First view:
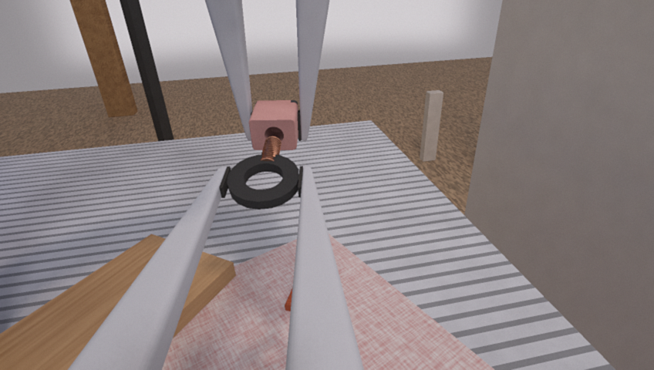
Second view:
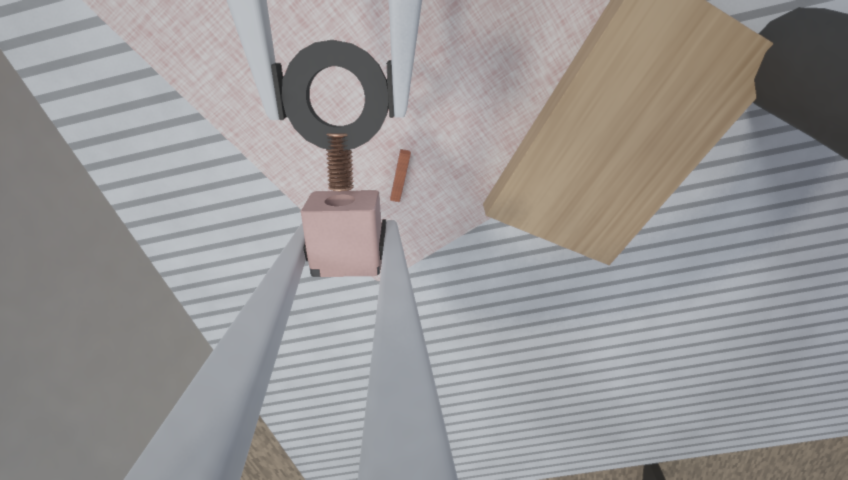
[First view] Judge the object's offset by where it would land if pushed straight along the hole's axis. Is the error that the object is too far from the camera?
Yes

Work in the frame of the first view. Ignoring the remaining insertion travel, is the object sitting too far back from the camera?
Yes.

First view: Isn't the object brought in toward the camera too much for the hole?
No

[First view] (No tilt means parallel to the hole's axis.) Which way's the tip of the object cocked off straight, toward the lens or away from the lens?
Toward

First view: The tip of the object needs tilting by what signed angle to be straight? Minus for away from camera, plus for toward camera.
-7°
